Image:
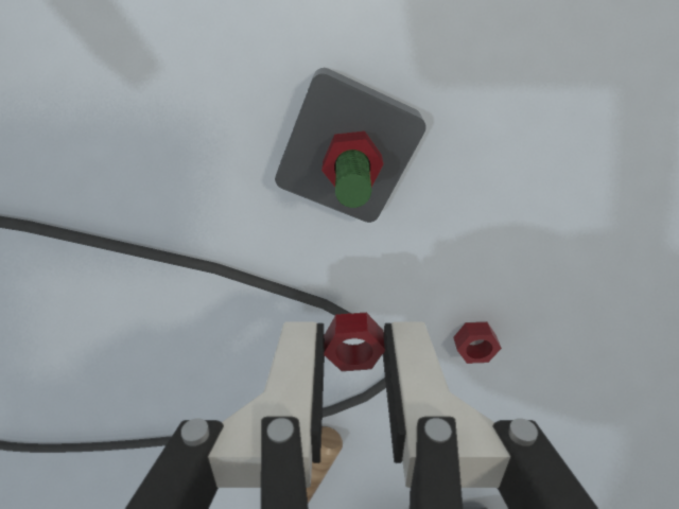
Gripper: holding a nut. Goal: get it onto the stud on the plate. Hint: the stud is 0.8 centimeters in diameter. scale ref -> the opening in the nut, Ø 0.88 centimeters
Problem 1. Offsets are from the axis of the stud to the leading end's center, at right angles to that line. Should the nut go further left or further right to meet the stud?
right

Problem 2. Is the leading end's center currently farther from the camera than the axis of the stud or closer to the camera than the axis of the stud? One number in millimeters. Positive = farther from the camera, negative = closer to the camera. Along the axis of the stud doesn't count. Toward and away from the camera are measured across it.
36.0
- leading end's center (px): [353, 331]
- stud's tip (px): [353, 191]
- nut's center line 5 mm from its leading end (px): [354, 346]
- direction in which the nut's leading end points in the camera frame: [0.00, -0.57, 0.82]
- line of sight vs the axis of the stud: 24 degrees
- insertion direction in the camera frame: [0.01, -0.54, 0.84]
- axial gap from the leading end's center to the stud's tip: 3.6 mm
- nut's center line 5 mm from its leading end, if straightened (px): [353, 346]
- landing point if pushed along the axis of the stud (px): [353, 322]
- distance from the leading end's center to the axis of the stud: 36.0 mm
